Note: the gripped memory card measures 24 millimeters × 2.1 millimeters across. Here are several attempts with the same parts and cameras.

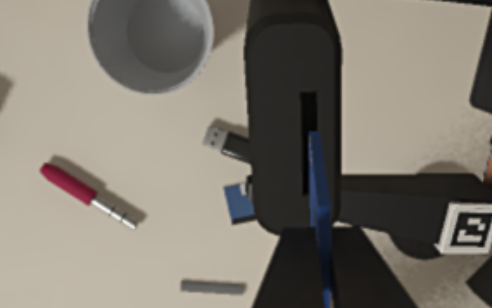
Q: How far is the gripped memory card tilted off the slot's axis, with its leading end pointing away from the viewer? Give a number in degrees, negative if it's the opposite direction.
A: 0

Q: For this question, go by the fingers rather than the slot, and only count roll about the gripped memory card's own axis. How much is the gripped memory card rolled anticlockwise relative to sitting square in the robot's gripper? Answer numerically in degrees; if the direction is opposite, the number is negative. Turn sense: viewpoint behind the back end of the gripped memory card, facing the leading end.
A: 0

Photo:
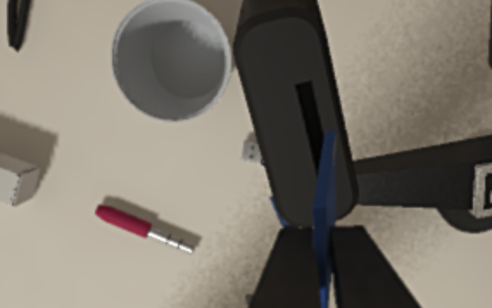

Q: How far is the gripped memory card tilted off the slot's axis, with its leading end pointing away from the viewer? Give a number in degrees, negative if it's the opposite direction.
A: 0

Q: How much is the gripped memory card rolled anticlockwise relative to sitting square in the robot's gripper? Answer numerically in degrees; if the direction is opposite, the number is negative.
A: 0
